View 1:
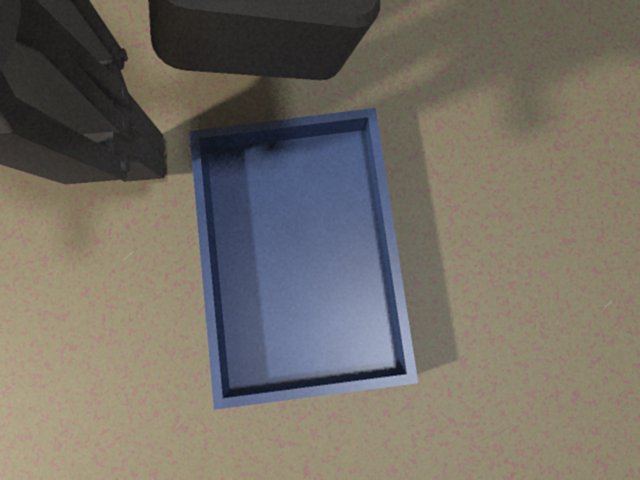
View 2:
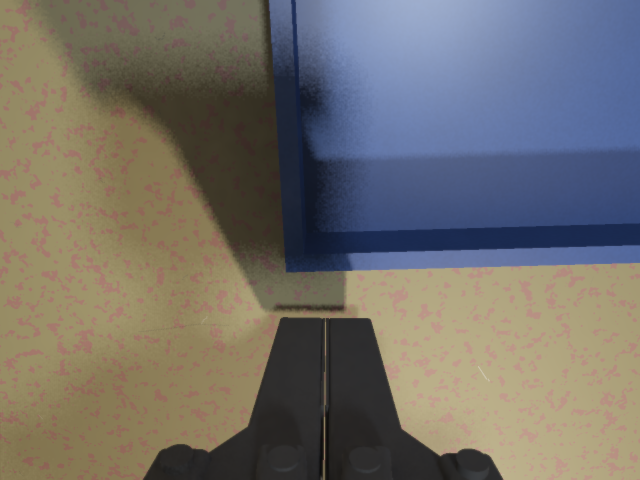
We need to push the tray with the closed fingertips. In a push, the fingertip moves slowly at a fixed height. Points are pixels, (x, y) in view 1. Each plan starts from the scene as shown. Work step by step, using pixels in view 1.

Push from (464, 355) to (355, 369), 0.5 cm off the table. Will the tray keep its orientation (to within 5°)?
Center of mass: (300, 254)
Looking along the push, its line passes 5.4 cm left of the center of mass.
Pushing on the left turns it clockwise.
Answer: No.

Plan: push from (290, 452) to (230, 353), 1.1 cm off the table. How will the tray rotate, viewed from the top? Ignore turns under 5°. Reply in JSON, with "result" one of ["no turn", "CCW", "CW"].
Center of mass: (300, 254)
Looking along the push, its line passes 4.9 cm left of the center of mass.
Pushing on the left turns it clockwise.
Answer: {"result": "CW"}

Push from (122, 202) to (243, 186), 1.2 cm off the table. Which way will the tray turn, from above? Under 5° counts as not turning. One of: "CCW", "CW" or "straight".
Center of mass: (300, 254)
Looking along the push, its line passes 3.3 cm left of the center of mass.
Pushing on the left turns it clockwise.
Answer: CW
